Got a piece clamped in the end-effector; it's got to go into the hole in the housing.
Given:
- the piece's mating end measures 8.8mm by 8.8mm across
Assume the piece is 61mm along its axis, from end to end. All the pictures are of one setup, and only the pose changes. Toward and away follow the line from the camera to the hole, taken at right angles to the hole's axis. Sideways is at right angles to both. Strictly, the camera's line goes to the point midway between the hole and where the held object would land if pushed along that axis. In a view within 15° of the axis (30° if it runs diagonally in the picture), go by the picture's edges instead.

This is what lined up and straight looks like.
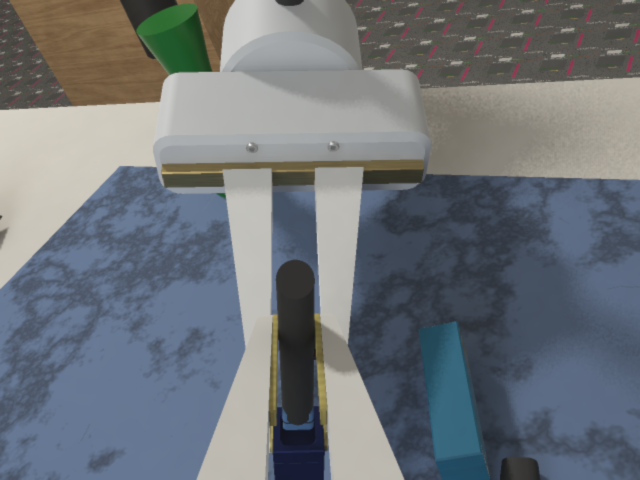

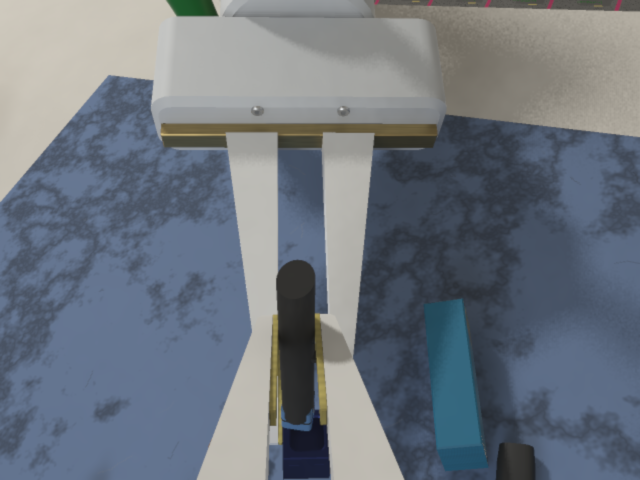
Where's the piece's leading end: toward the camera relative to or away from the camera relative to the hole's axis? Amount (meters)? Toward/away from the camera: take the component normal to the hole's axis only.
0.0012 m away
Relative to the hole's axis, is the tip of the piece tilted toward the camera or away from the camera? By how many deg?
12° toward
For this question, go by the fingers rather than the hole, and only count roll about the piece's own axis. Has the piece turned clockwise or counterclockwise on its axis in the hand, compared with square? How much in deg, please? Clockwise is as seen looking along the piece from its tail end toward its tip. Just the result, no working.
11° clockwise
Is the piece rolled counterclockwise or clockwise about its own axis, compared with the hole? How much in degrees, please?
11° clockwise
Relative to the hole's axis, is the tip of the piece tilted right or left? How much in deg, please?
2° right
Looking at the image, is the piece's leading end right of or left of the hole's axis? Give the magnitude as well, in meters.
0.0031 m left
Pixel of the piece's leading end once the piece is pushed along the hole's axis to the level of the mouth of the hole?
(297, 428)
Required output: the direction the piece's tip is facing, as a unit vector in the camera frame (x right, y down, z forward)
[0.00, 0.71, 0.71]

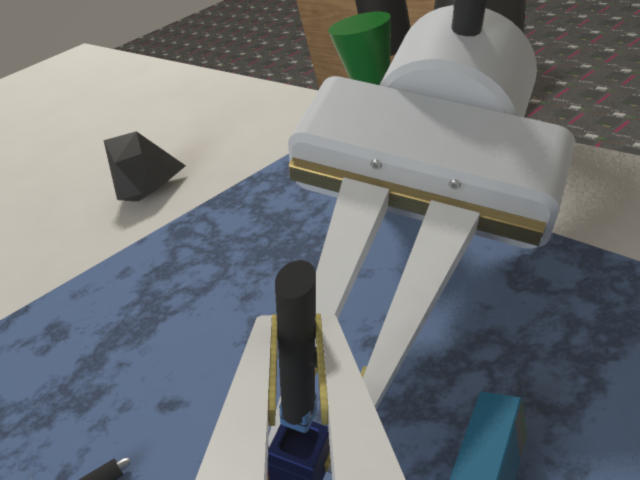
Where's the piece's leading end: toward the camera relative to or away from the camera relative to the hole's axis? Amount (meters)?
0.0002 m toward
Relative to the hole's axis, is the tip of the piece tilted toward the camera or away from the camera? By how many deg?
0°
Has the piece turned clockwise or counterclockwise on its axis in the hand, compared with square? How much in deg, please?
24° clockwise
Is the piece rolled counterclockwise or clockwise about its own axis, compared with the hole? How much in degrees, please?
0°
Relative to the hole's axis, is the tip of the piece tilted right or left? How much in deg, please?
0°
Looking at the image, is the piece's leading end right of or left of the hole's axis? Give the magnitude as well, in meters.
0.0001 m left
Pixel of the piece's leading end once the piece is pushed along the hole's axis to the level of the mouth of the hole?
(298, 440)
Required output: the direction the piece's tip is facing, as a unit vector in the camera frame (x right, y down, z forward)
[0.00, 0.71, 0.70]

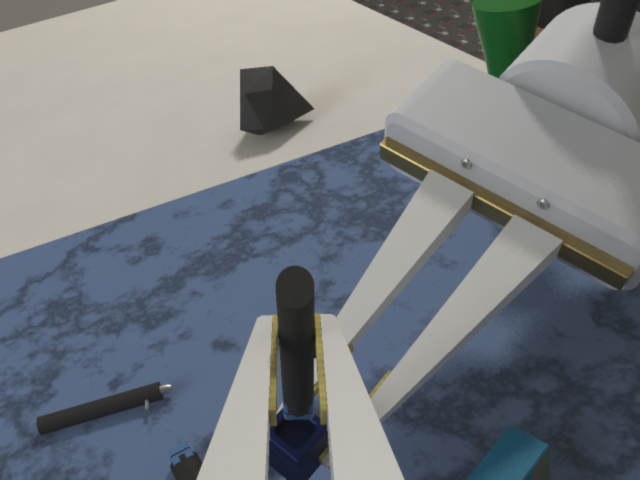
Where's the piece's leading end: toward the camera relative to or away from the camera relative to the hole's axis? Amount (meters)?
0.0013 m away
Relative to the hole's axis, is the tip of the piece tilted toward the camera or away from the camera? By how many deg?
0°
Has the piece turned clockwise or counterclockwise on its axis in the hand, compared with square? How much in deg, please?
0°
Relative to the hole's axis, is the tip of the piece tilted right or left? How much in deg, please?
0°
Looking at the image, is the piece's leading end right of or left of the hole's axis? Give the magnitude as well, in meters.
0.0013 m right
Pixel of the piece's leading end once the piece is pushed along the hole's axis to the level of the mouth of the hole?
(299, 424)
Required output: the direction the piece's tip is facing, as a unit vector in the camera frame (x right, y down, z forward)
[0.00, 0.64, 0.77]

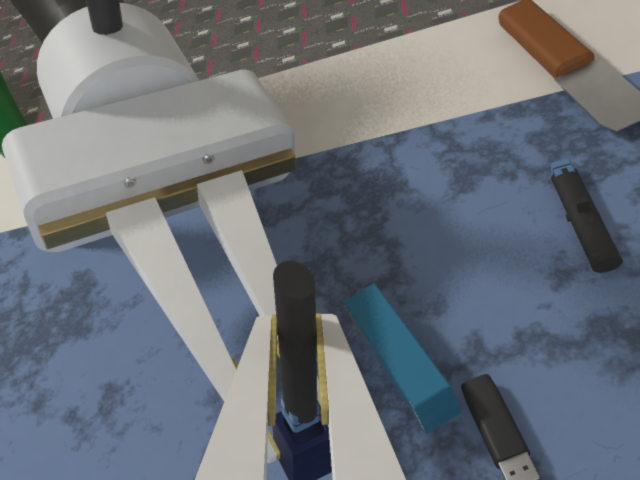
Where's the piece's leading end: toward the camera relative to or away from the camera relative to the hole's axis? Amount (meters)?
0.0040 m toward
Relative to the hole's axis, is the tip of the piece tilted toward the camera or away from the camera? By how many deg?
0°
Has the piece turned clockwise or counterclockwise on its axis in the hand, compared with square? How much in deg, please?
28° counterclockwise
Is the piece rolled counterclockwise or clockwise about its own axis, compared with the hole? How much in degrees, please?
3° counterclockwise
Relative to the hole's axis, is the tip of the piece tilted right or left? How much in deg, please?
1° right
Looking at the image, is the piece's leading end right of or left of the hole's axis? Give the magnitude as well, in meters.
0.0010 m left
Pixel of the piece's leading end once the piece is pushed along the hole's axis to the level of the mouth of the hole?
(301, 436)
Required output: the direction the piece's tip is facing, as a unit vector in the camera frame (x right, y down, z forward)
[0.01, 0.70, 0.71]

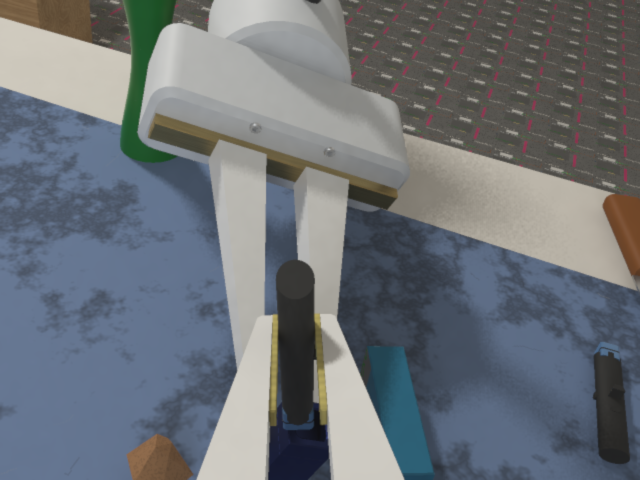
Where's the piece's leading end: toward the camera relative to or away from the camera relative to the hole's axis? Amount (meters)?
0.0033 m toward
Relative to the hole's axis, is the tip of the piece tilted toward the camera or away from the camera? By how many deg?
17° away
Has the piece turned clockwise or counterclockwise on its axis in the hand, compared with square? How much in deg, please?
0°
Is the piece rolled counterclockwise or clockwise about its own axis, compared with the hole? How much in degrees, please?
4° clockwise
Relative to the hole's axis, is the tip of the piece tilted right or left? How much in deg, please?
20° right
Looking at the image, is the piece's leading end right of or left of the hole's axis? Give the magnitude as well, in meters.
0.0041 m left
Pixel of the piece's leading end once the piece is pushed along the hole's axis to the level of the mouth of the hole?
(295, 420)
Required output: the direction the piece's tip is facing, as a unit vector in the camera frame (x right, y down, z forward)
[0.00, 0.71, 0.71]

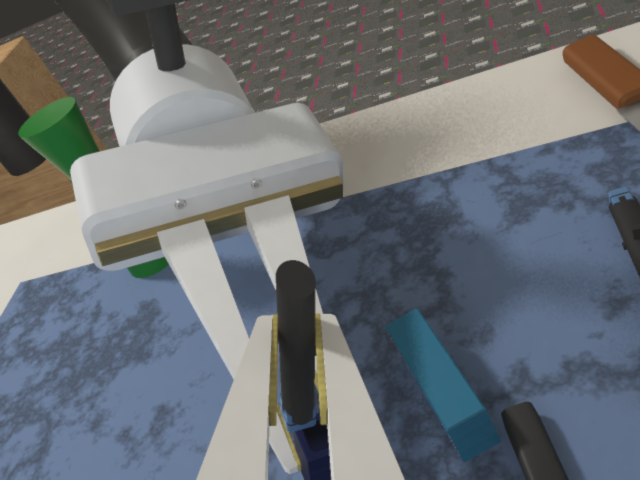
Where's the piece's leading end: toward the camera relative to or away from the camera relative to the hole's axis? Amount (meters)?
0.0019 m toward
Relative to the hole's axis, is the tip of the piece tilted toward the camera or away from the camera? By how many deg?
6° away
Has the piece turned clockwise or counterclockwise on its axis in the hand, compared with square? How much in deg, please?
16° counterclockwise
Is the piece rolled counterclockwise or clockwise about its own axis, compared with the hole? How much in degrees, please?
3° clockwise
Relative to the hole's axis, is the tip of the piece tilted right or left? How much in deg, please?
4° left
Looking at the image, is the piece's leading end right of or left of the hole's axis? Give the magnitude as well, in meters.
0.0066 m left
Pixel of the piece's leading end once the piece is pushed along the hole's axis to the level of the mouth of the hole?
(302, 441)
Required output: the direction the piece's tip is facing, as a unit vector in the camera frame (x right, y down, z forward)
[0.00, 0.71, 0.71]
